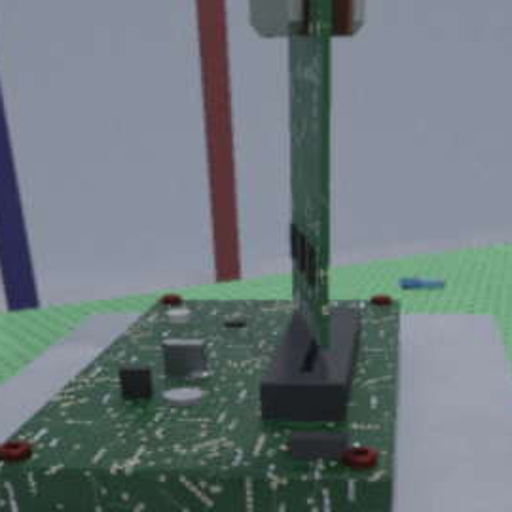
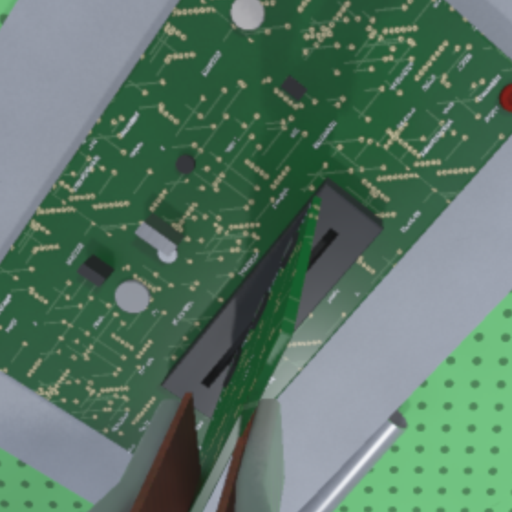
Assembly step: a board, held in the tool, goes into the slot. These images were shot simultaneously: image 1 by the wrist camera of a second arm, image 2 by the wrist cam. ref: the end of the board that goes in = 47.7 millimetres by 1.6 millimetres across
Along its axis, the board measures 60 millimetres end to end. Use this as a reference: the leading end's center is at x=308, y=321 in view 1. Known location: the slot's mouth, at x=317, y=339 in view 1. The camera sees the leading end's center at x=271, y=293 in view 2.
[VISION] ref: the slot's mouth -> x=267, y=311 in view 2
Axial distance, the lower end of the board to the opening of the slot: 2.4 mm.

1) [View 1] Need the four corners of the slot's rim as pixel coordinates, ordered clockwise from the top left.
x=321, y=313, x=331, y=313, x=312, y=372, x=299, y=372
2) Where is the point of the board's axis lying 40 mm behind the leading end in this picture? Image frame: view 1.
x=307, y=99
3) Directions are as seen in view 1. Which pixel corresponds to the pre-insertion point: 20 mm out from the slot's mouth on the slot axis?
x=315, y=235
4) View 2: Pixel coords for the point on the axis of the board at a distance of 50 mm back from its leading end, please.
x=226, y=434
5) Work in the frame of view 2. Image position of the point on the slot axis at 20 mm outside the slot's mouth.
x=251, y=355
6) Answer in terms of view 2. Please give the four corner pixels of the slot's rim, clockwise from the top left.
x=330, y=227, x=339, y=234, x=208, y=388, x=200, y=382
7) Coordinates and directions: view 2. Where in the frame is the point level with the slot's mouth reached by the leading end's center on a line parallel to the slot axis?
x=273, y=288
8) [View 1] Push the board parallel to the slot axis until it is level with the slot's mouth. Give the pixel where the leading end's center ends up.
x=308, y=333
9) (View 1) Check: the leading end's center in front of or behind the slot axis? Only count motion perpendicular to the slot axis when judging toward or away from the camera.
behind
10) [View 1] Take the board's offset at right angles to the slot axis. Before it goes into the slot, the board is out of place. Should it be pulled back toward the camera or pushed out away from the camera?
Pulled back
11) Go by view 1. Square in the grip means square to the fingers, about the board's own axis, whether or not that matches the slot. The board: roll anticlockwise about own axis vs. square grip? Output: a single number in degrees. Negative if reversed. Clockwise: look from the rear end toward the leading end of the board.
-26.8
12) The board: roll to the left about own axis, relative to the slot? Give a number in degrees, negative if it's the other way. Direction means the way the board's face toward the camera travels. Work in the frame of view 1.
-13.0
